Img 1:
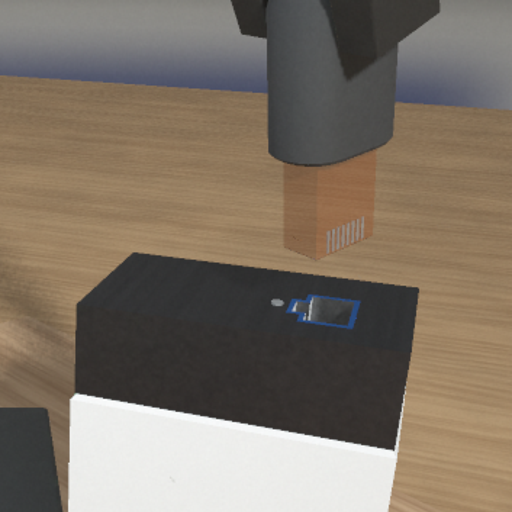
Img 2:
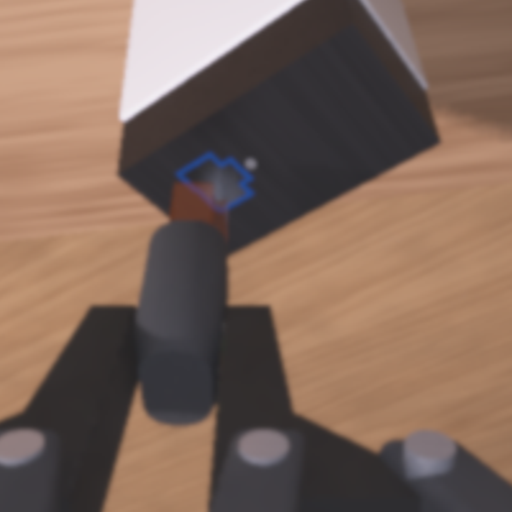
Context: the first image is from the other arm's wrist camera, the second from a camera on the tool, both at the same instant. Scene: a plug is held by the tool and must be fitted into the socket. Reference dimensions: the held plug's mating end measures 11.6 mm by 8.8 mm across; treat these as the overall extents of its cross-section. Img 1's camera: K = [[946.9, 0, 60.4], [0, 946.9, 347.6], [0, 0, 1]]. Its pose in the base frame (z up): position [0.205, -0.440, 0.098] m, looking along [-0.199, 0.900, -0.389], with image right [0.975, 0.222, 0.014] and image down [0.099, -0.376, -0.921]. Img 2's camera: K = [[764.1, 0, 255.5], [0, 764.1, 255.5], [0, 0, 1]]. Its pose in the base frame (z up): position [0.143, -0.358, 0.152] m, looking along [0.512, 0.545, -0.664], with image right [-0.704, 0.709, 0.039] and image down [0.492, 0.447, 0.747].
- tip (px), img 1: (328, 242)
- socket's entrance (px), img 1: (329, 310)
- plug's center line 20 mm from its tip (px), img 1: (331, 111)
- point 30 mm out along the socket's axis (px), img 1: (354, 122)
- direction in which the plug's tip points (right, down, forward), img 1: [0.12, 0.86, 0.50]
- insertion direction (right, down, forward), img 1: [-0.01, 0.92, 0.39]
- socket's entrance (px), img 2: (215, 183)
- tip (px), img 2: (196, 211)
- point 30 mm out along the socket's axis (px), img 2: (216, 309)
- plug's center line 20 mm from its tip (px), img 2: (187, 285)
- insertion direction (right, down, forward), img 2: [-0.04, -0.75, 0.66]
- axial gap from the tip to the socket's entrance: 13 mm
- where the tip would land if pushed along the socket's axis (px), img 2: (197, 160)
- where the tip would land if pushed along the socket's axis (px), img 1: (317, 323)

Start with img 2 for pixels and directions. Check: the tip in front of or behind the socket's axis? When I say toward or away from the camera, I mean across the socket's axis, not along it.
in front

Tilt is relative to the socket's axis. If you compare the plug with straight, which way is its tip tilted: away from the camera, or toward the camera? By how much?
Away from the camera, 10 degrees

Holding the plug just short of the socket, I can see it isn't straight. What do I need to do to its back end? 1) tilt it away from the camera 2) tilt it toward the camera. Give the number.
1

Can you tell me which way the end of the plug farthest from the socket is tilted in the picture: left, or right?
Left

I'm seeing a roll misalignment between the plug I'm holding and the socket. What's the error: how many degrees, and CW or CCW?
37° CW

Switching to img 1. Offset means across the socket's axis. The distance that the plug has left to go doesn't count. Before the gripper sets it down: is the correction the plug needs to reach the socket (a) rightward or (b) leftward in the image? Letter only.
a

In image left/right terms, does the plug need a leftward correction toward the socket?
No
